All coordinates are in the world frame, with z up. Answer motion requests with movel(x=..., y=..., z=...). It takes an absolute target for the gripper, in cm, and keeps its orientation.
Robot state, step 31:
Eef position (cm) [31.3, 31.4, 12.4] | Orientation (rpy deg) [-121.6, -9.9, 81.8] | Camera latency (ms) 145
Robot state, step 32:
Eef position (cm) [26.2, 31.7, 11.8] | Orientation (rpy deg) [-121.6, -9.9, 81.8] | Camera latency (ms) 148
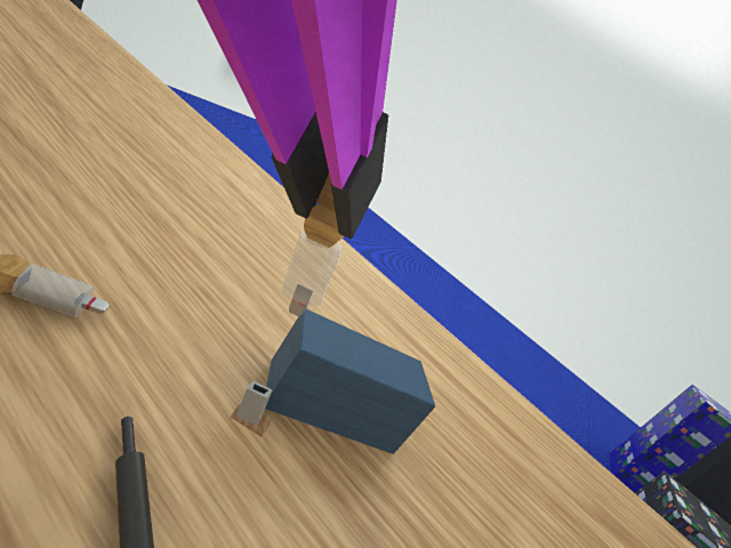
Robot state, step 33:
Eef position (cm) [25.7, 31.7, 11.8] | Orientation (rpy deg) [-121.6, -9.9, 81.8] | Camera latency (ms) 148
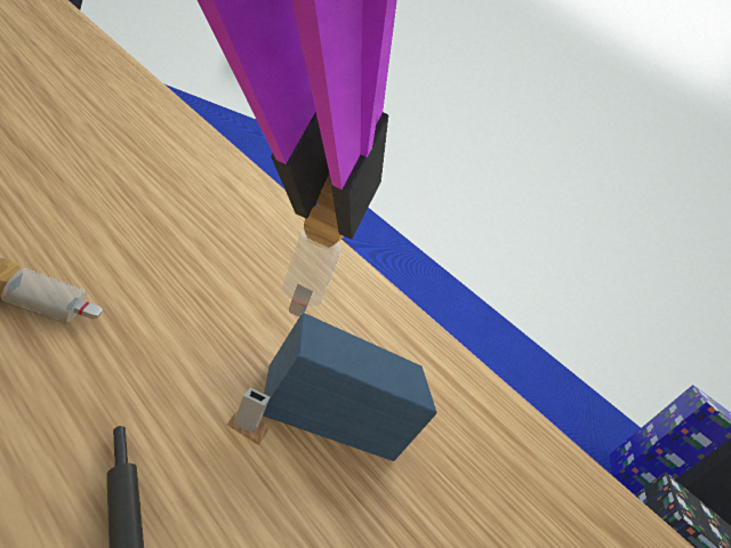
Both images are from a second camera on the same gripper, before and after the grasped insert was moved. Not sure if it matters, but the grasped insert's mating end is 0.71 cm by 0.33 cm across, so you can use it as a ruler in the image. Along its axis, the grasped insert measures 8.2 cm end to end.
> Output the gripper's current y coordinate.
31.7

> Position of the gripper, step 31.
[31.3, 31.4, 12.4]

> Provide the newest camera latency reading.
148 ms

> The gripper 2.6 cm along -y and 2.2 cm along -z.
movel(x=25.7, y=29.1, z=9.6)
